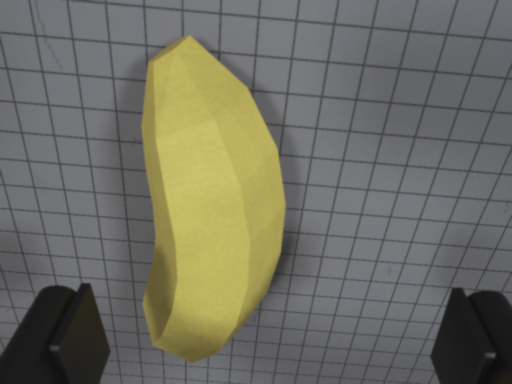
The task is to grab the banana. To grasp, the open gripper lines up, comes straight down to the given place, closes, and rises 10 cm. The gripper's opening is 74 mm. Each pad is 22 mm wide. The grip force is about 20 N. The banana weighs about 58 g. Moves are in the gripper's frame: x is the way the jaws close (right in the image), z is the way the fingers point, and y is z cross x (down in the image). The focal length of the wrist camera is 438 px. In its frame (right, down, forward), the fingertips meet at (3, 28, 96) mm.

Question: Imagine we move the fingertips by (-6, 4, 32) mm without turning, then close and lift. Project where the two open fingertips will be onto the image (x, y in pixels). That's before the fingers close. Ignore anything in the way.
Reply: (119, 239) and (378, 241)

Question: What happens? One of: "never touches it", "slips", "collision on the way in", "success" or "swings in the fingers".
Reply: success

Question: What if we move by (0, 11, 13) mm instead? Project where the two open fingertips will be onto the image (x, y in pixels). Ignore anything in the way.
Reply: (126, 307) and (414, 311)

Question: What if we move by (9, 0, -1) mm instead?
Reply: (141, 323) and (484, 328)

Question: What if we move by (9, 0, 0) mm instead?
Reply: (140, 318) and (479, 323)

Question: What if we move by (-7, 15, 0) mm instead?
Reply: (86, 359) and (397, 364)

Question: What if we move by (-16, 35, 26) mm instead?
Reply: (102, 328) and (337, 332)

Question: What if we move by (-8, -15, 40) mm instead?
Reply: (107, 169) and (373, 170)

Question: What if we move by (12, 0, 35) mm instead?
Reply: (183, 222) and (442, 224)
